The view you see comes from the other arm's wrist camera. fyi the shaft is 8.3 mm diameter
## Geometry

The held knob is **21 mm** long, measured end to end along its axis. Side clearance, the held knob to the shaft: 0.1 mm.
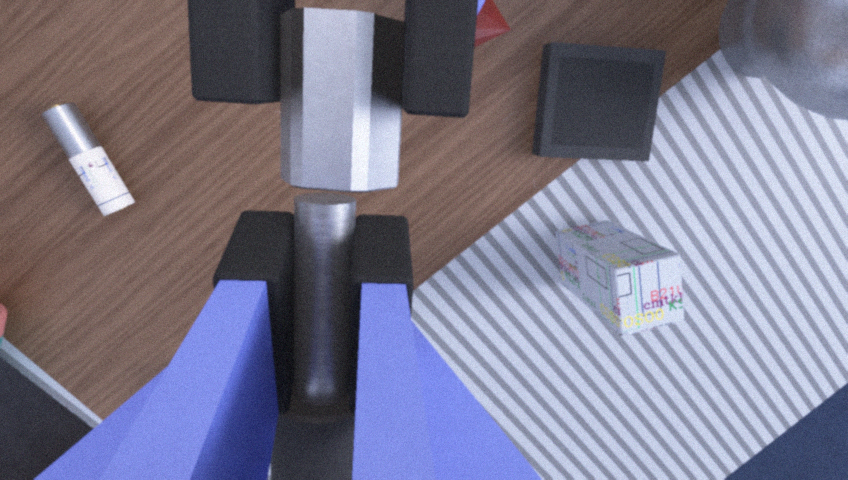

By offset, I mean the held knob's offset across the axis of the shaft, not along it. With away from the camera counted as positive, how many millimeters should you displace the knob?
-1 mm
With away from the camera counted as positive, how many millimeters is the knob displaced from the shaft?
1 mm
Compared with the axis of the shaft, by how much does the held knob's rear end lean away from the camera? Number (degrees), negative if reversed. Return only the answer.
1
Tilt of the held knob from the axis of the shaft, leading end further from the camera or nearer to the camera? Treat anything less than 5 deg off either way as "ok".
ok
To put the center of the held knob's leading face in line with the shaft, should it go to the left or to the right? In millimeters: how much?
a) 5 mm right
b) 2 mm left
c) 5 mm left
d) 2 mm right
b
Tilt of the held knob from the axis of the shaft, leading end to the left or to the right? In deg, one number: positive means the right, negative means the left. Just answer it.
0
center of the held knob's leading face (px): [339, 182]
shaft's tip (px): [325, 198]
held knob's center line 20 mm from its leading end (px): [343, 28]
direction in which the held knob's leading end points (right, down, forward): [-0.07, 0.97, 0.25]
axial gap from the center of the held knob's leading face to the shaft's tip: 2 mm
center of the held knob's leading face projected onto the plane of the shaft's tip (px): [339, 197]
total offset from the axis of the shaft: 2 mm
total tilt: 1 deg
